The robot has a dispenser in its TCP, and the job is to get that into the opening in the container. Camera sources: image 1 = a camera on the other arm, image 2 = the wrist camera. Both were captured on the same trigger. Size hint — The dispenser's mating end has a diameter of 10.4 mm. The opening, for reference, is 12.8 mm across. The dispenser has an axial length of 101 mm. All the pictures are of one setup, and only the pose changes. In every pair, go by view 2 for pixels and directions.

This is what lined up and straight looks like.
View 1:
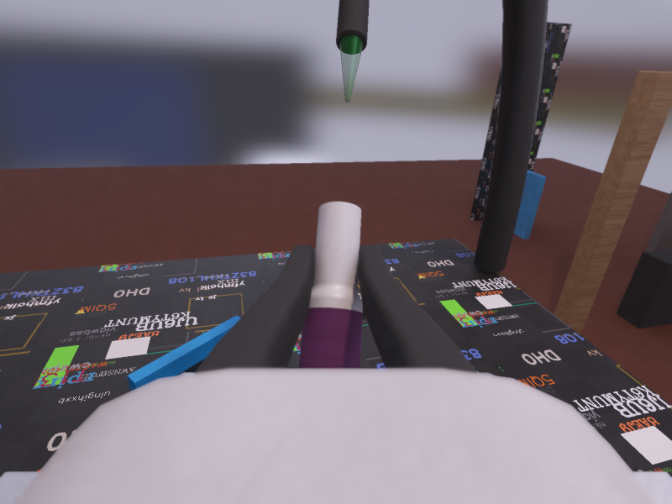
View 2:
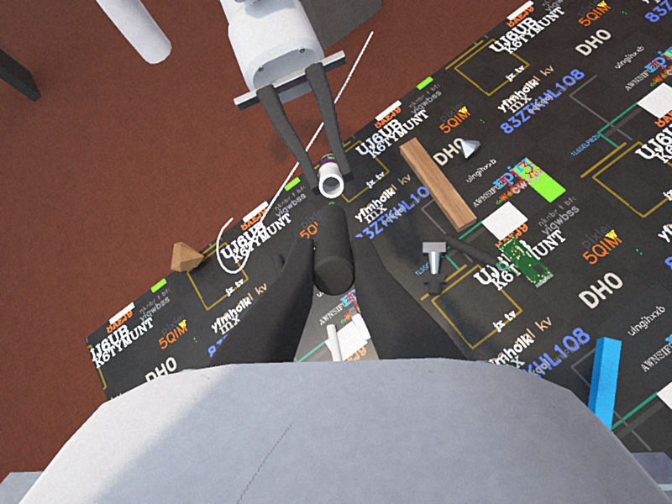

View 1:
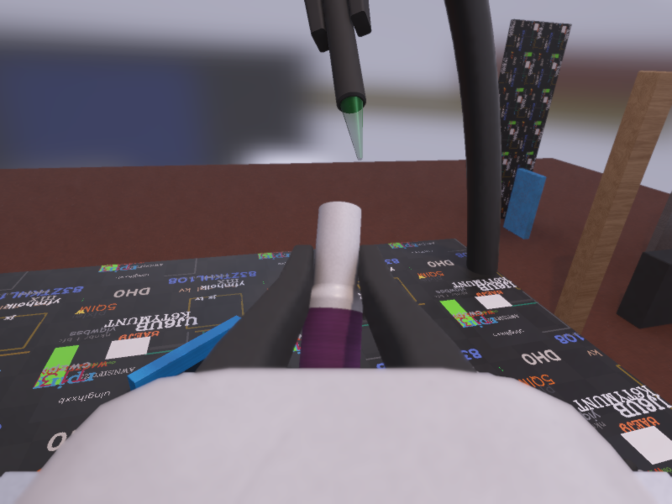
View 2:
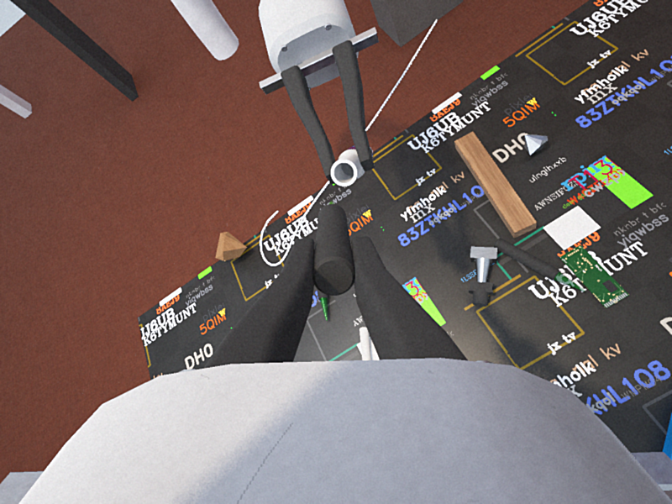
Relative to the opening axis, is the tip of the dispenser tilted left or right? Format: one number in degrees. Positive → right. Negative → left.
-10.8

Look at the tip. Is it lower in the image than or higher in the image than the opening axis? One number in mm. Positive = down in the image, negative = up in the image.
12

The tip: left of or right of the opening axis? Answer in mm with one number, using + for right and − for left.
-2
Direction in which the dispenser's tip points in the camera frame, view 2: [-0.02, -0.35, 0.94]

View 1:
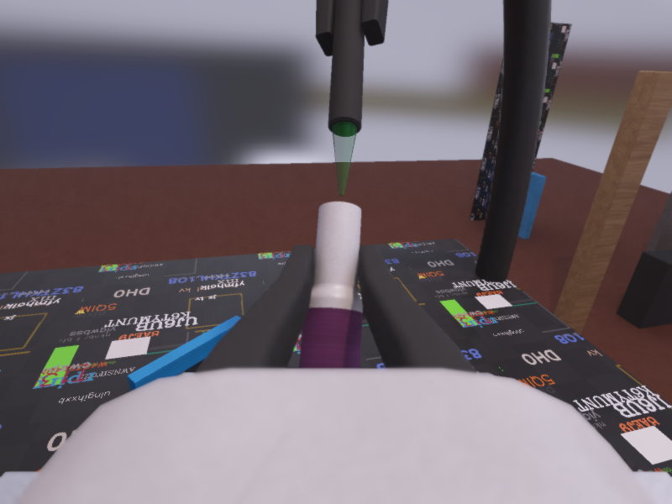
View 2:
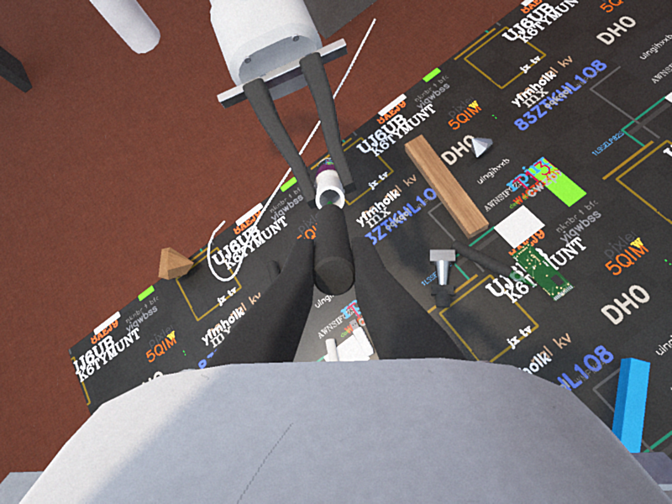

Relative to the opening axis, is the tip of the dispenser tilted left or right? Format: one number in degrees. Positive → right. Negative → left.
-0.6

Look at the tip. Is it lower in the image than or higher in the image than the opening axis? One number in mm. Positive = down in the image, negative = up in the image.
0

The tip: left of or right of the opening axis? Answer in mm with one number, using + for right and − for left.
0
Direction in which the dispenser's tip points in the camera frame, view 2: [-0.03, -0.35, 0.93]
